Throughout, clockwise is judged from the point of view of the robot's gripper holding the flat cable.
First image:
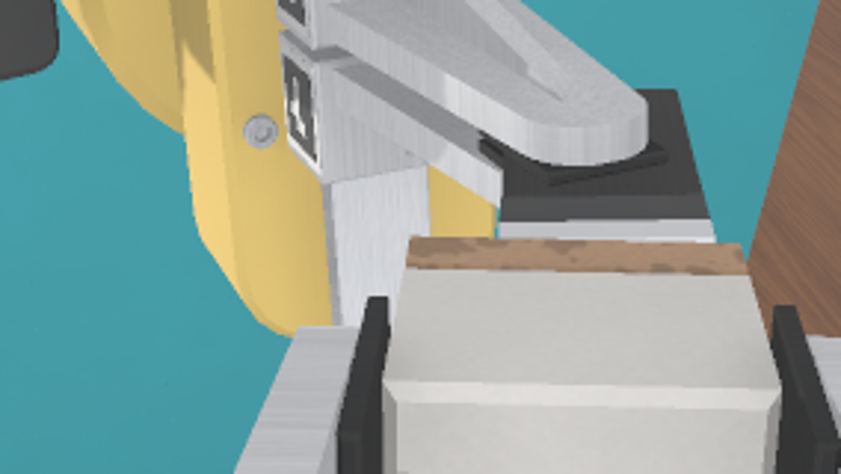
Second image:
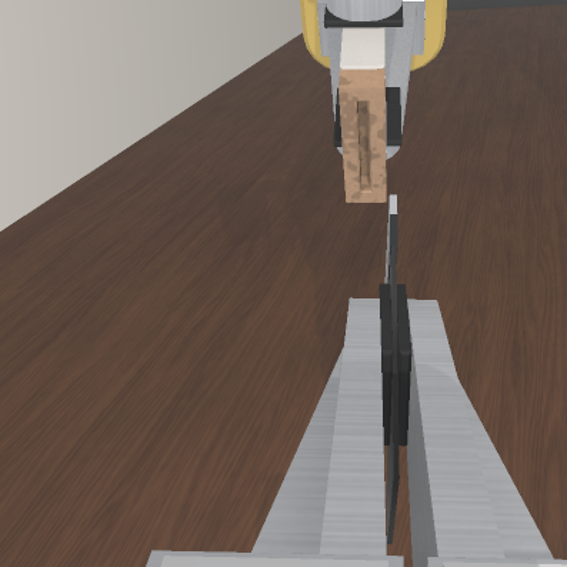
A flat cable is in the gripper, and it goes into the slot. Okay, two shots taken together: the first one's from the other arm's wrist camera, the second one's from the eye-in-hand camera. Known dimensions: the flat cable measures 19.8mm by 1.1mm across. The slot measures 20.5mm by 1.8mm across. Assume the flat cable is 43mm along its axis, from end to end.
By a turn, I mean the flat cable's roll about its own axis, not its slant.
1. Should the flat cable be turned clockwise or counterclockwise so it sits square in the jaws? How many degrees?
0.0°
